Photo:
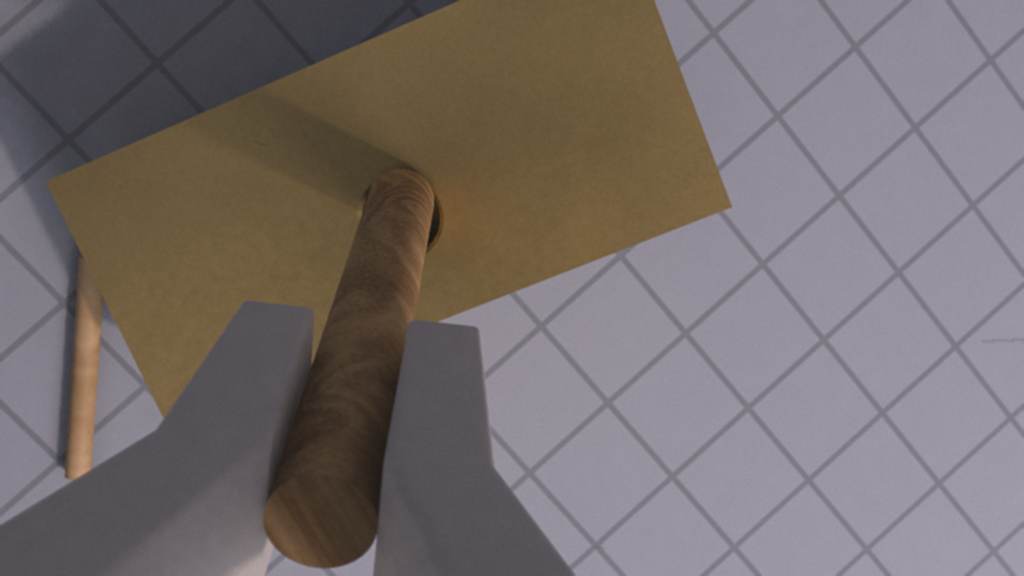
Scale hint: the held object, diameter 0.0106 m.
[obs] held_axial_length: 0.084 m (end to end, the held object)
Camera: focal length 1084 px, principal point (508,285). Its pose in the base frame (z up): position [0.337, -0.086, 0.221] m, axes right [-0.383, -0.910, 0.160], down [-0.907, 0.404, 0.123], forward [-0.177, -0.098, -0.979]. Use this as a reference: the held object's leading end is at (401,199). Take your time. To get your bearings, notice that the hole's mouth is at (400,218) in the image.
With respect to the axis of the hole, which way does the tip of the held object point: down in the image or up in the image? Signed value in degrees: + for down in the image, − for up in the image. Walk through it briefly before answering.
Tip at (401,199)
50 mm back along its center line: (364,346)
If it were straight, that would be at (329,261)
The difference has a component of 87.3 px down in the image
At about 8.16 px/mm, that's 87.3 / 8.16 = 10.7 mm
Its rear end leans asin(10.7 / 50) = 12° that way, so its tip points up in the image
So: -12
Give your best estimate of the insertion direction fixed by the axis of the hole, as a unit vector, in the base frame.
[0.00, -0.25, -0.97]
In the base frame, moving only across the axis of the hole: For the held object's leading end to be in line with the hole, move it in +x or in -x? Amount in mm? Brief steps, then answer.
Move right ≈ -0.5 mm, along [-0.38, -0.89, 0.23]
Move down in the image ≈ 3.2 mm, along [-0.92, 0.37, -0.10]
x: -0.5 × -0.38 + 3.2 × -0.92 = -2.8 mm
So: 2.8 mm -x
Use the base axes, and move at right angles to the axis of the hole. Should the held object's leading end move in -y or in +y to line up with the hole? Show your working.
Move right ≈ -0.5 mm, along [-0.38, -0.89, 0.23]
Move down in the image ≈ 3.2 mm, along [-0.92, 0.37, -0.10]
y: -0.5 × -0.89 + 3.2 × 0.37 = 1.6 mm
So: +y
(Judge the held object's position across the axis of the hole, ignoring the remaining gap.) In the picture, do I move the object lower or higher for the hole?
Move it lower in the picture.
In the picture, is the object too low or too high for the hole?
It's too high in the picture.
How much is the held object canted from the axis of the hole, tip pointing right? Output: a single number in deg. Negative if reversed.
-4
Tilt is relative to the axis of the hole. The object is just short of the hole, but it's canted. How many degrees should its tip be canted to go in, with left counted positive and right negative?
-4°
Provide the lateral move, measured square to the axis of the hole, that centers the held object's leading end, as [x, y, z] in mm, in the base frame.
[-2.8, 1.7, -0.4]
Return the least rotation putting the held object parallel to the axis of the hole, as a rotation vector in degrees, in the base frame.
[1, 13, -3]
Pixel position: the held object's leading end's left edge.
(369,200)
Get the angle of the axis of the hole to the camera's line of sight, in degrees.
14
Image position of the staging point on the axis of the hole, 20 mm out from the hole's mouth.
(377,240)
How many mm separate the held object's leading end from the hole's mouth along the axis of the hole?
Can't tell exactly from nearly end-on: probably 0 to 16 mm. A look from the side would help.
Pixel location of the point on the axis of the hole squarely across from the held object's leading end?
(398,219)
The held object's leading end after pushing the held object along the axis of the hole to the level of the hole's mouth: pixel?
(403,198)
